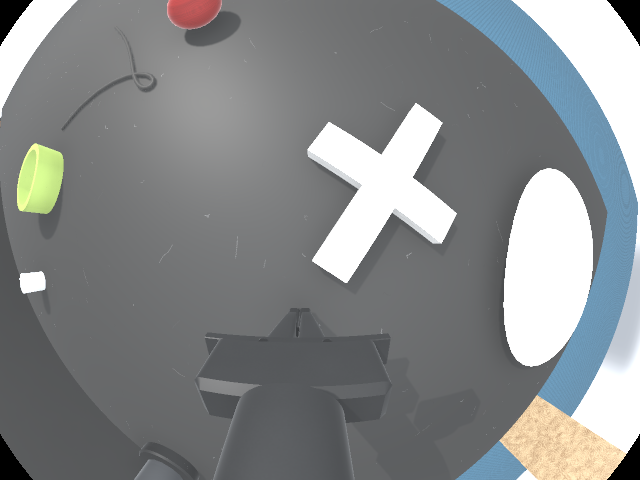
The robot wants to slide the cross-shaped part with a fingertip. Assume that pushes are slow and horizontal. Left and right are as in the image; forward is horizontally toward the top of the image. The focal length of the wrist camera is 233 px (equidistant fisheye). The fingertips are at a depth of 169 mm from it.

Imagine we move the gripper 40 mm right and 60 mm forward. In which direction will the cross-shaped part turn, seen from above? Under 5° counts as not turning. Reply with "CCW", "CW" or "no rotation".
no rotation

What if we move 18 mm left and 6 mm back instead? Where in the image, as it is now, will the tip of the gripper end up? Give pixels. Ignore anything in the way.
(276, 320)
